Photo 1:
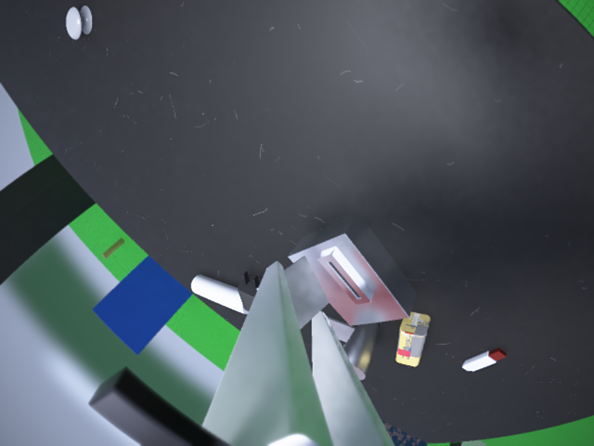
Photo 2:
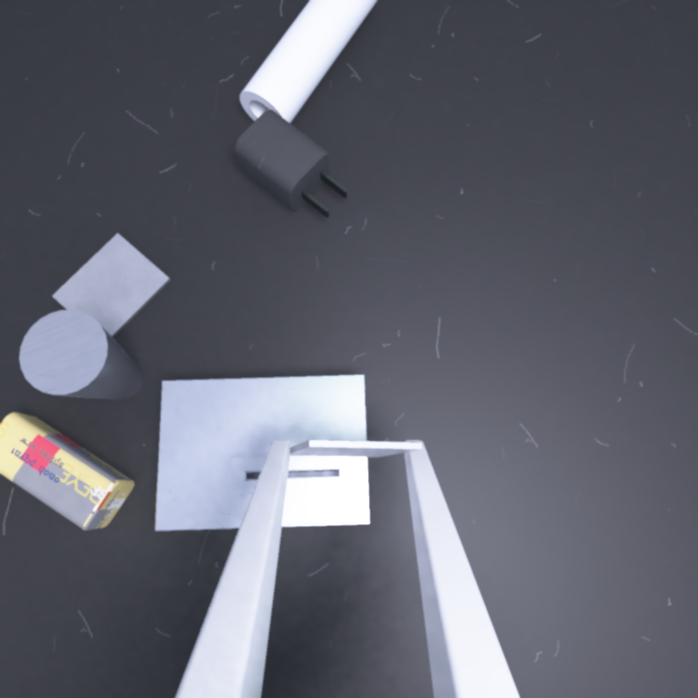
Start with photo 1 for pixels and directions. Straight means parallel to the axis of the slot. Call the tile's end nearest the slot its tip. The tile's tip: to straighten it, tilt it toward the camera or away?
Toward, by 9°.
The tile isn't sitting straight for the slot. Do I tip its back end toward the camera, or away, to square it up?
Away
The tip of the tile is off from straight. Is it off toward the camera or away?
away
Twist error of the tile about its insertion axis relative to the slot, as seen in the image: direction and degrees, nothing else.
clockwise 2°
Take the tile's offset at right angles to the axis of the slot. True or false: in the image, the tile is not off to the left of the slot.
False
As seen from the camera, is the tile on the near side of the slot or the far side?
near
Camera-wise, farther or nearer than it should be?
Nearer
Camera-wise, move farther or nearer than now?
Farther
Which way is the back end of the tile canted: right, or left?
It's canted left.
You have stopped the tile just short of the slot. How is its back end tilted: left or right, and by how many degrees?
Left, 14°
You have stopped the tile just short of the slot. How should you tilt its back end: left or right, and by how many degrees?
Right, 14°
